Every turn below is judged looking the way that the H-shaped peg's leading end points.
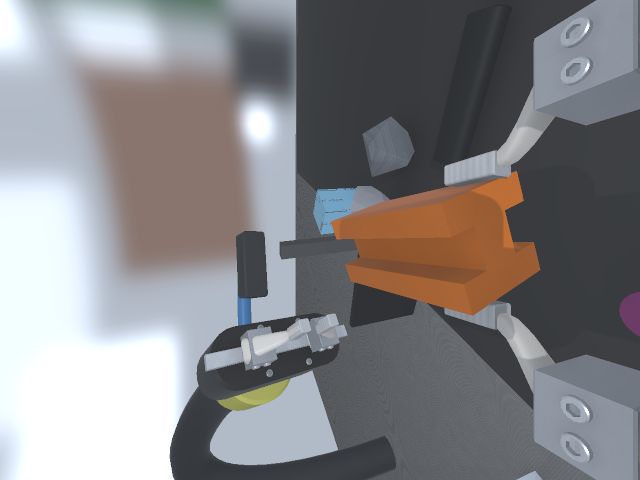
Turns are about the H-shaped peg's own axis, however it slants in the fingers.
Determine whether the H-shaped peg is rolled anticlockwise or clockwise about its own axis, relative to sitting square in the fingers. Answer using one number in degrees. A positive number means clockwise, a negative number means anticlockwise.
-20
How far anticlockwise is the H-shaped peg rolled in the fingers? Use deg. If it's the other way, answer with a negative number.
+20
